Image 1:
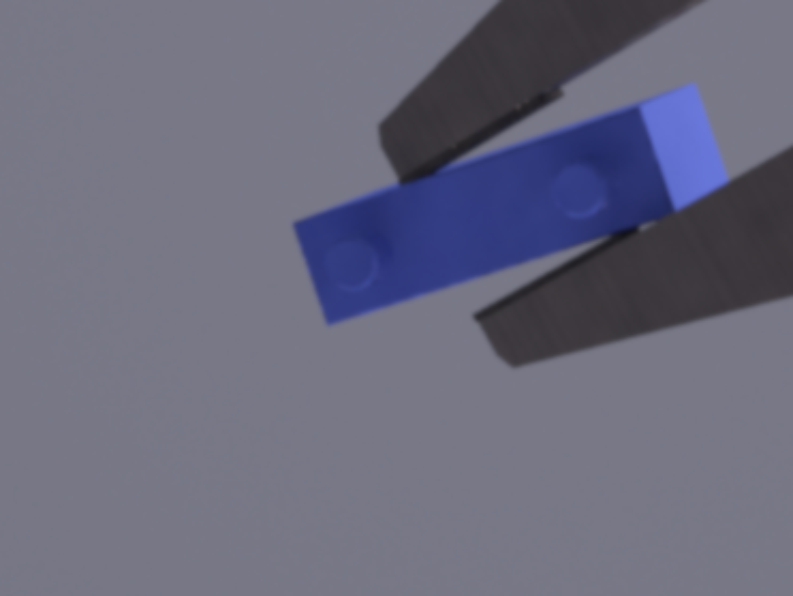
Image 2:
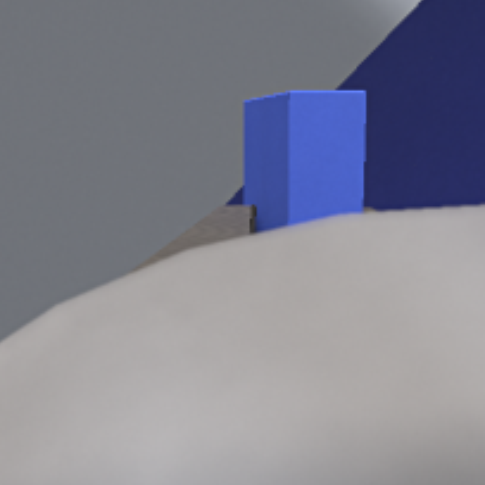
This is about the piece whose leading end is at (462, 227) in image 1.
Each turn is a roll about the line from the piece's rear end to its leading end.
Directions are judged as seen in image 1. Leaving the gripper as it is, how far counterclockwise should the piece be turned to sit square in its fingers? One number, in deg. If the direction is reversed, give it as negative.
11
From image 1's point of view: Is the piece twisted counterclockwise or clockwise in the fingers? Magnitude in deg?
11° clockwise
